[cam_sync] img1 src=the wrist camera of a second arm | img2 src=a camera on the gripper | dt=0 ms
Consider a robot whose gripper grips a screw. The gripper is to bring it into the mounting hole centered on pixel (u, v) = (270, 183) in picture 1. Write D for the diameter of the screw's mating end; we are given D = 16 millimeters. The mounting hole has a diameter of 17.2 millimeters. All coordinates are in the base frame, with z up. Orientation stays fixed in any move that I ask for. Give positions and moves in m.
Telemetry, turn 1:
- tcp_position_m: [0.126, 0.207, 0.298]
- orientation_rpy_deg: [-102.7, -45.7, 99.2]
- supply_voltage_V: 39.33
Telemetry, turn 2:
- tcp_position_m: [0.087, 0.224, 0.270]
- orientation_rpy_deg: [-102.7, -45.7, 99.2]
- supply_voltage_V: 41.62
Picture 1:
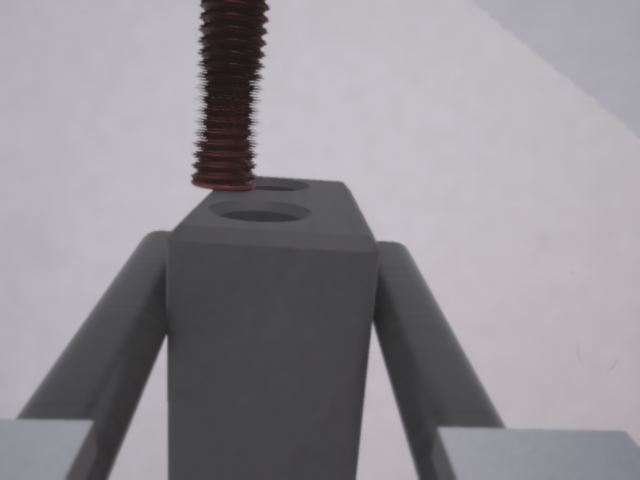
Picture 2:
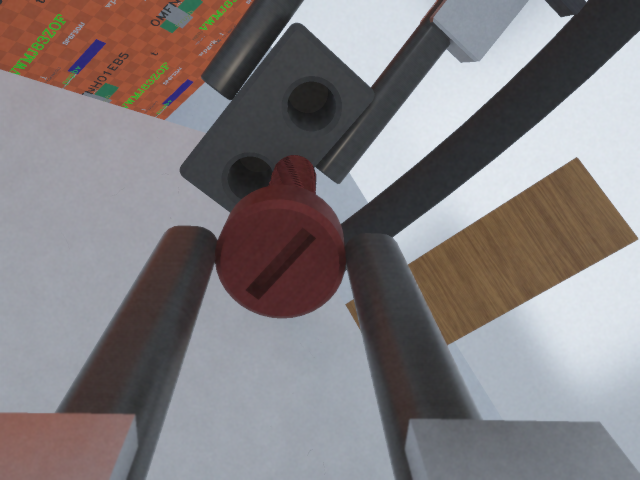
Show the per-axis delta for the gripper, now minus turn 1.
[-0.039, 0.017, -0.028]
